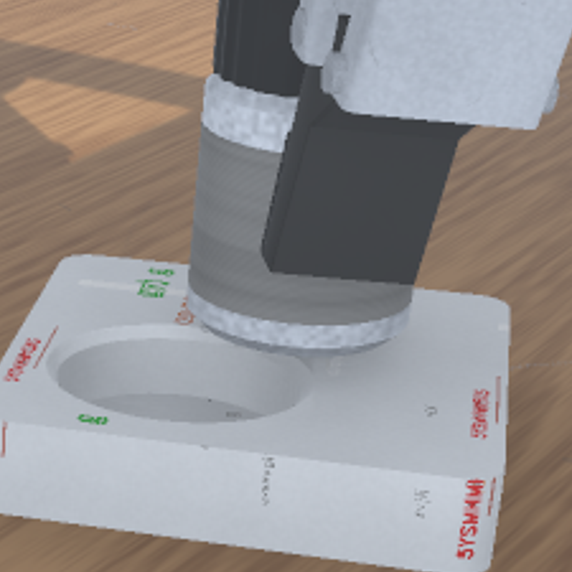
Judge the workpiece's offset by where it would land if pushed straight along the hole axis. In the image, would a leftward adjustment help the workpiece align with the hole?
Yes

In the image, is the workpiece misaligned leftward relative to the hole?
No

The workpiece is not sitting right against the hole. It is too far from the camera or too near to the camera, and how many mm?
Too far from the camera, by 14 mm.

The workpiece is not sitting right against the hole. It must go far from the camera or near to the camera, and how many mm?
Near to the camera, by 14 mm.

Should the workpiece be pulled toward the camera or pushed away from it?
pulled
